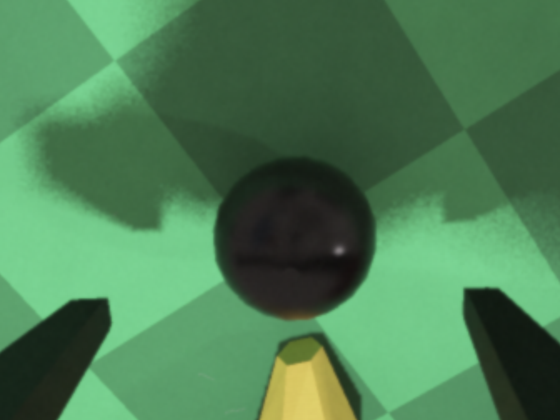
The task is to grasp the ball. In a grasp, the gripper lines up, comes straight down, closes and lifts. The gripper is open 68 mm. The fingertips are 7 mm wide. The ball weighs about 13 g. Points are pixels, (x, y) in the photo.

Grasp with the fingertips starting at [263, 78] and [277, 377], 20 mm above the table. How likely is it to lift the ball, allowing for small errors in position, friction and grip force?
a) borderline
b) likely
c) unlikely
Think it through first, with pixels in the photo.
Way in: clear.
The fingers overlap it by 15 mm from their tips.
Width at the pads: 33 mm
Once gripped, the pads press on it about 10° from head-on.
Weight: about 13 g
Center of mass: [295, 236], 5 mm horizontally from the middle of where it's gripped
The pads can hold that.
Answer: b
